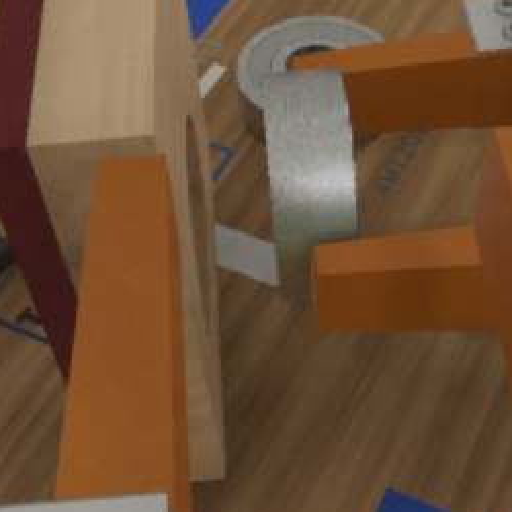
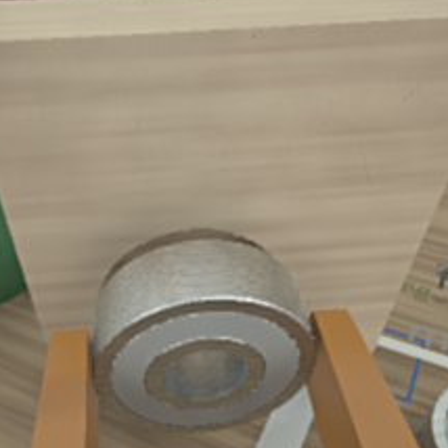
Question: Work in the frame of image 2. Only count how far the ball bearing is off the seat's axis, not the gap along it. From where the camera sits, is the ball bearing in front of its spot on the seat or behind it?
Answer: in front

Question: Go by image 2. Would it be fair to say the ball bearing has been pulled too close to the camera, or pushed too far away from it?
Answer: pulled
